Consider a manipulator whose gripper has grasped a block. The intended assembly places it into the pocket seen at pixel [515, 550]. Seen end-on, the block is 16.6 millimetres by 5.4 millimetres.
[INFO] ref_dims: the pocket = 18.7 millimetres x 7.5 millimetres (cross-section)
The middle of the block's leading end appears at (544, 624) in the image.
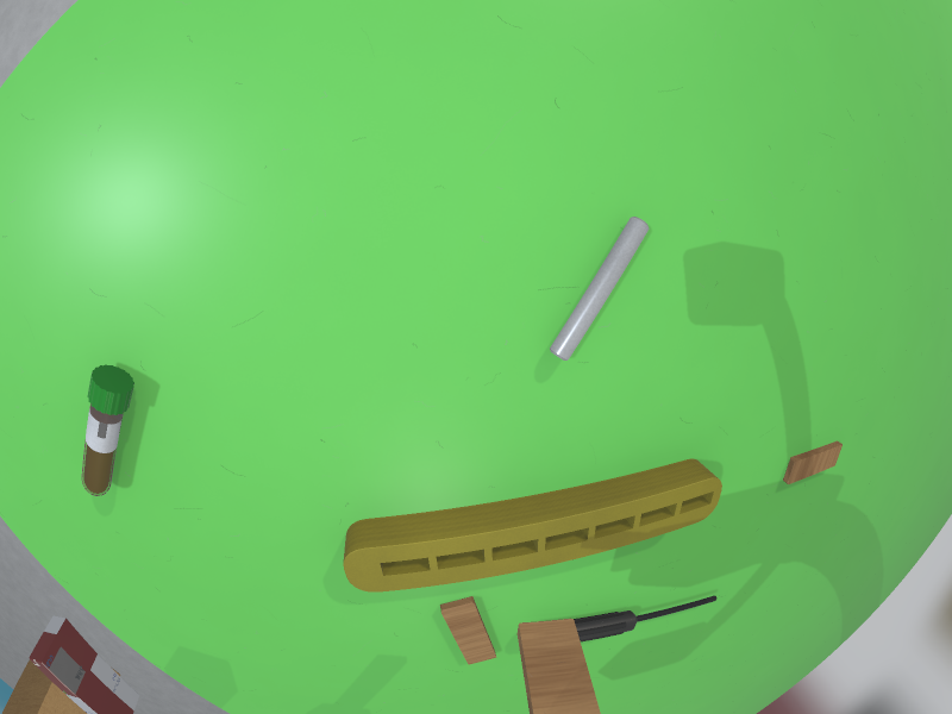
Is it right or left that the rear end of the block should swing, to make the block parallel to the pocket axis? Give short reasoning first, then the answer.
Leading end at (544, 624)
30 mm back along its center line: (563, 707)
If it were straight, that would be at (576, 706)
The difference has a component of 13.2 px left
At about 3.92 px/mm, that's 13.2 / 3.92 = 3.4 mm
Its rear end leans asin(3.4 / 30) = 7° that way, so its leading end points right
=> Right
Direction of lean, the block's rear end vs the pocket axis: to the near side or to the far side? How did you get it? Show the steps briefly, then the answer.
Leading end at (544, 624)
30 mm back along its center line: (563, 707)
If it were straight, that would be at (576, 706)
The difference has a component of 2.4 px to the near side
At about 1.26 px/mm, that's 2.4 / 1.26 = 1.9 mm
Its rear end leans asin(1.9 / 30) = 4° that way, so its leading end points to the far side
=> Near side
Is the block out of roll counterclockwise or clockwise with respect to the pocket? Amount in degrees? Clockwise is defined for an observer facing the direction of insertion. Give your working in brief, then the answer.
Across its leading end, its midline runs from (520, 626) to (568, 622)
Matched to the pocket, that would run from (520, 627) to (569, 620)
So it's rolled about 5° clockwise
=> 5° clockwise
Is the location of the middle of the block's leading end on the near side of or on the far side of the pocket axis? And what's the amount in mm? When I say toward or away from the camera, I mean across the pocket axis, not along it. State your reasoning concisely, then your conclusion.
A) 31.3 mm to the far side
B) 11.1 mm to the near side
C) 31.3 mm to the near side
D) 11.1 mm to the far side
Leading end at (544, 624), pocket at (515, 550)
Gap along the axis ≈ 45.7 mm
Pushed straight in, it lands at (509, 531)
Its miss has a component of 19.5 px to the near side
Scale that way ≈ 1.76 px/mm
Offset = 19.5 / 1.76 = 11.1 mm
=> B
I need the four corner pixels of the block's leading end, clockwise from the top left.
(520, 622), (569, 618), (567, 625), (519, 630)
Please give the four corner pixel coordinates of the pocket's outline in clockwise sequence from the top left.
(491, 547), (538, 539), (537, 552), (492, 560)
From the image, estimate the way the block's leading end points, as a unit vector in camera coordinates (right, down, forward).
[-0.03, -0.29, 0.96]
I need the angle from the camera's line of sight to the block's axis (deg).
54
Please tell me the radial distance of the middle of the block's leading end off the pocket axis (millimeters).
11.1
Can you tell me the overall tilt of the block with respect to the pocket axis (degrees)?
7
